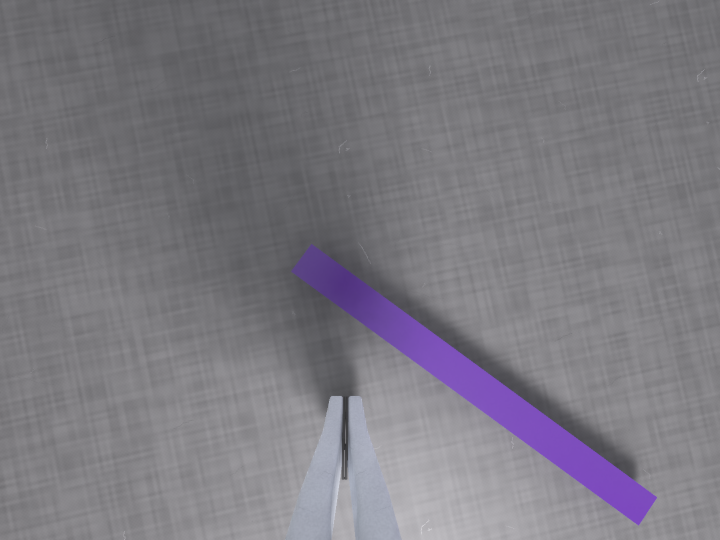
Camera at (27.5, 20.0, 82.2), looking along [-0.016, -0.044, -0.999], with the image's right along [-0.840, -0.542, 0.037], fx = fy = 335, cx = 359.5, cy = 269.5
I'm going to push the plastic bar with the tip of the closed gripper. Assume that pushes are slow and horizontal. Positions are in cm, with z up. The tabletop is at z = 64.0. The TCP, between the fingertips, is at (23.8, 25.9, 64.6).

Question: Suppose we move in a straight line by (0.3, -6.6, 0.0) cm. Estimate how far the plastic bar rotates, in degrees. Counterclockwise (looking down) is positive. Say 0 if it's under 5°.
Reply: -17
